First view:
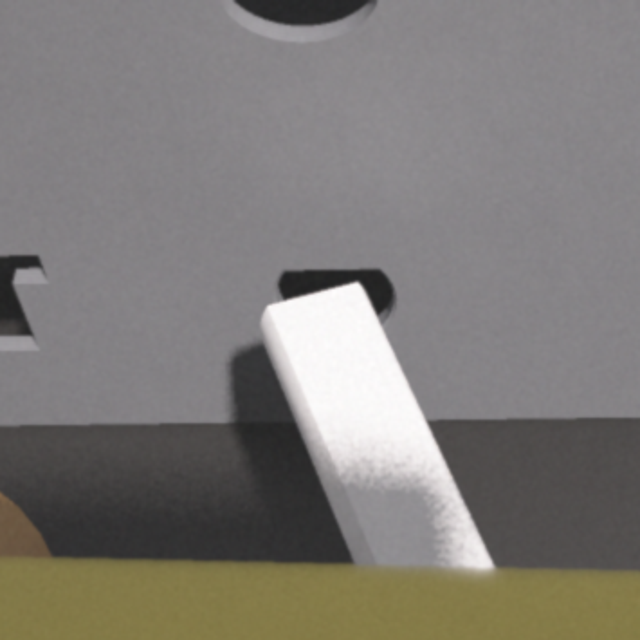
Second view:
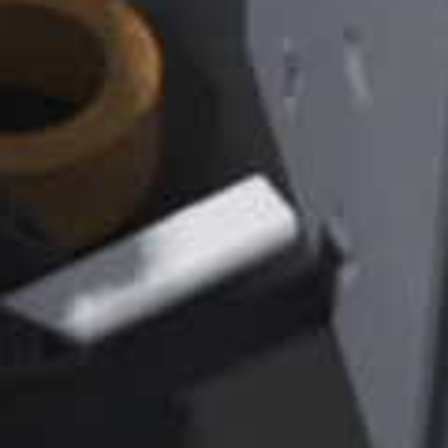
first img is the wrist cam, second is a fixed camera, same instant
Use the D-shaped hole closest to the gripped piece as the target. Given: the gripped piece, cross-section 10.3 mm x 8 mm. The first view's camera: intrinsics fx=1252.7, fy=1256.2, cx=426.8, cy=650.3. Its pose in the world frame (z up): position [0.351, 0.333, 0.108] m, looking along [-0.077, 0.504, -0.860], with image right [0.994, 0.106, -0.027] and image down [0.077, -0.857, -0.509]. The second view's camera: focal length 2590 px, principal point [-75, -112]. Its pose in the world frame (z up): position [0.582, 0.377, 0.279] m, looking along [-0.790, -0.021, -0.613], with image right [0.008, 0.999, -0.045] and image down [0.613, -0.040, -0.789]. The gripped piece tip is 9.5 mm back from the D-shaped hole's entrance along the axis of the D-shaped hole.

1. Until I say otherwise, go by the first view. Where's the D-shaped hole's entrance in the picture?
[335, 300]
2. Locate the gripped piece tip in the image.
[314, 317]
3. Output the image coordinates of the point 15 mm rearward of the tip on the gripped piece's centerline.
[370, 444]
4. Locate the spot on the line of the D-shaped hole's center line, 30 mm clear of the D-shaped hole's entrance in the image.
[320, 547]
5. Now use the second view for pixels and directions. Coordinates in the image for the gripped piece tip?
[276, 210]
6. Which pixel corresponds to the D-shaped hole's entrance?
[343, 243]
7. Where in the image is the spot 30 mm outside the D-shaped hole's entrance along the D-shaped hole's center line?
[128, 267]
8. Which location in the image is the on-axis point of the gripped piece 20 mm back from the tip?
[151, 271]
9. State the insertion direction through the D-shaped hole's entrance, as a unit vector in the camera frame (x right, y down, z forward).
[0.99, -0.10, 0.06]
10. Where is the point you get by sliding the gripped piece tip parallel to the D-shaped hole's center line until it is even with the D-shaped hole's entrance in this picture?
[344, 202]
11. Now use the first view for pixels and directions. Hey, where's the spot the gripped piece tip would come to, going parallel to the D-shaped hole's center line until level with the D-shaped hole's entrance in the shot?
[319, 244]
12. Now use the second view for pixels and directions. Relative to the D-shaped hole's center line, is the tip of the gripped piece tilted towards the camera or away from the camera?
Away
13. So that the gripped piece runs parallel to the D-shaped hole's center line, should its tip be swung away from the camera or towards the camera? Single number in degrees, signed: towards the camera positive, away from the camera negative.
12
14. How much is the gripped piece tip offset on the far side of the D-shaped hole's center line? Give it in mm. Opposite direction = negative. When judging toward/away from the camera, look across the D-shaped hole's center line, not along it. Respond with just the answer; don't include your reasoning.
-4.5
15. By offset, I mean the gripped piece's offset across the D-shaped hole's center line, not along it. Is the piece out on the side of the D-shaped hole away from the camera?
No
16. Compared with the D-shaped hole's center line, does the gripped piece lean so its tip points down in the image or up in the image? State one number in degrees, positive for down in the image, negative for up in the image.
-18
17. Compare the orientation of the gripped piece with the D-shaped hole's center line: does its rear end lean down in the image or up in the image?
Down
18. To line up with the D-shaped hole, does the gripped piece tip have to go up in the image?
No
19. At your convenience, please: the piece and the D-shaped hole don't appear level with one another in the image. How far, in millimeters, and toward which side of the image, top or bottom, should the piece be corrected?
Toward the bottom, 5.5 mm
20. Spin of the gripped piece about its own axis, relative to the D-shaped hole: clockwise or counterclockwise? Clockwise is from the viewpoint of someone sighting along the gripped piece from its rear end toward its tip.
Clockwise
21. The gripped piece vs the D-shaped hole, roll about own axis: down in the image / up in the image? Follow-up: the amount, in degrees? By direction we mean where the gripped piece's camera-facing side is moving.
3° down
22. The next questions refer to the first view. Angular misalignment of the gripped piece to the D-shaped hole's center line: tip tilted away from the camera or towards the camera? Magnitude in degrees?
1° towards
